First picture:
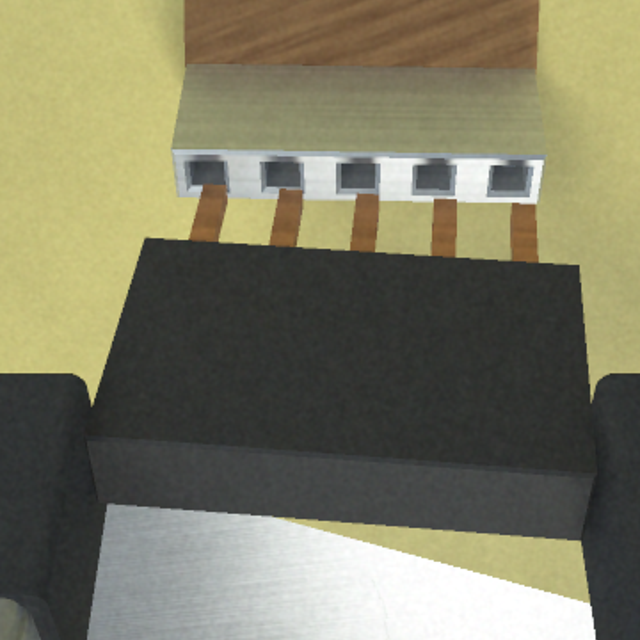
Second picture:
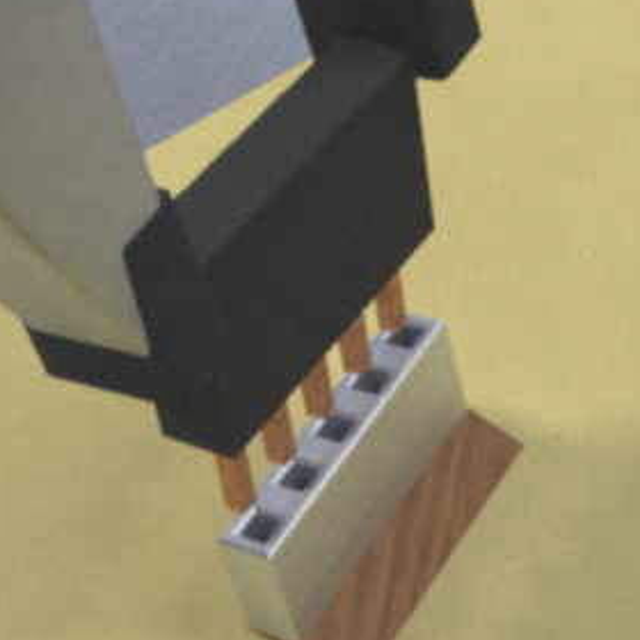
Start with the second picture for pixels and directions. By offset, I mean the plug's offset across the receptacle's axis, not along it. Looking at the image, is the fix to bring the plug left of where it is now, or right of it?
The fix is to bring it right.

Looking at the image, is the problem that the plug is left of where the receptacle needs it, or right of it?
It's left of it.

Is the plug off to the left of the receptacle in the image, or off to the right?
It's off to the left.

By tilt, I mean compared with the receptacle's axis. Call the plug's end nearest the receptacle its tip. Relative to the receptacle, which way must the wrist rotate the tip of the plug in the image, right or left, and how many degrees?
Right, 5.3 degrees
